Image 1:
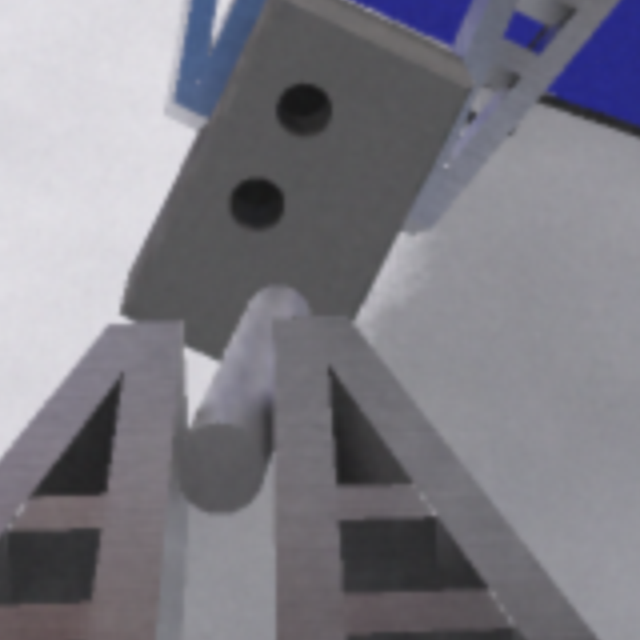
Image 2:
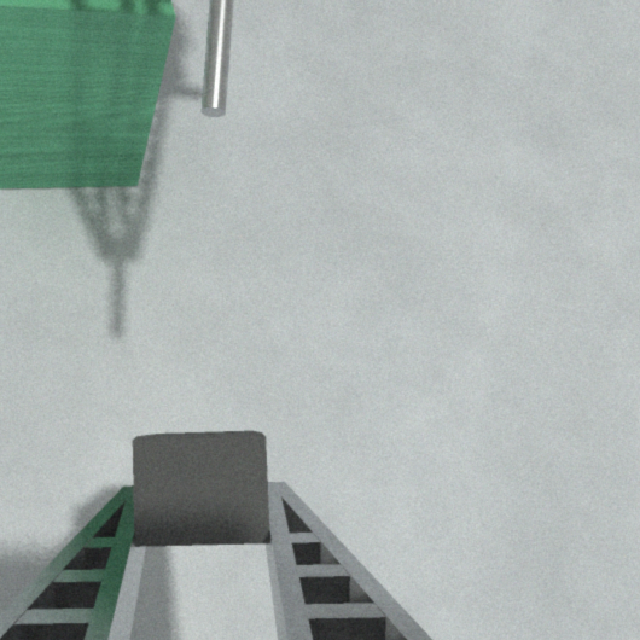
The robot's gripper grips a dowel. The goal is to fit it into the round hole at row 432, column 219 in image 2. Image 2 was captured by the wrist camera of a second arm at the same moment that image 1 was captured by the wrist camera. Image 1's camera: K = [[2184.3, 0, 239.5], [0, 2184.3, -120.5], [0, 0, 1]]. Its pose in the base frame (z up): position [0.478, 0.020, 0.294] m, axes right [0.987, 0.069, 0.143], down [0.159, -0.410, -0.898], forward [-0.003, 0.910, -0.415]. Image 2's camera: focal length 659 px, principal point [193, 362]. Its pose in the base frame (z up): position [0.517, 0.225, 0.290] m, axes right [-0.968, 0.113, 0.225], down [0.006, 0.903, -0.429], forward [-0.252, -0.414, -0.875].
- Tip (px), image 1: [278, 318]
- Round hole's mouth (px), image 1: [304, 110]
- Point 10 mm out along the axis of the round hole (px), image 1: [305, 132]
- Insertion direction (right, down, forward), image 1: [0.02, -0.08, 1.00]
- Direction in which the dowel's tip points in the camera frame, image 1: [0.08, 0.03, 1.00]
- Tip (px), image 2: [213, 112]
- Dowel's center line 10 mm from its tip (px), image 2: [217, 55]
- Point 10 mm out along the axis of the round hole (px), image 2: [217, 370]
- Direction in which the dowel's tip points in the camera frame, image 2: [-0.08, 1.00, -0.02]
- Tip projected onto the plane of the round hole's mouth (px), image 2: [224, 432]
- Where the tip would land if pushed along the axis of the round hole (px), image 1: [277, 144]
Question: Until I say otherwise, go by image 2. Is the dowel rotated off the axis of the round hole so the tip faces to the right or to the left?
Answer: Left
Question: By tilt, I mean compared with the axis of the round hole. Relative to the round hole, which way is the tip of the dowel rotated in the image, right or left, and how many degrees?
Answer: Left, 6 degrees
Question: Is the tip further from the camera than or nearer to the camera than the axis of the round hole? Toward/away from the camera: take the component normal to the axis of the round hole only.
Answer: Further
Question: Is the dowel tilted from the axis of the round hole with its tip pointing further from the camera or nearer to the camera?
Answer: Further
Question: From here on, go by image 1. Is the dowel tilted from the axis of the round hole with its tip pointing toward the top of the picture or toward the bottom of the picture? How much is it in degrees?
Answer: Down, 6°
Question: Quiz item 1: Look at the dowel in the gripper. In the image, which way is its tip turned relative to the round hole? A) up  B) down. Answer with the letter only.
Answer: B
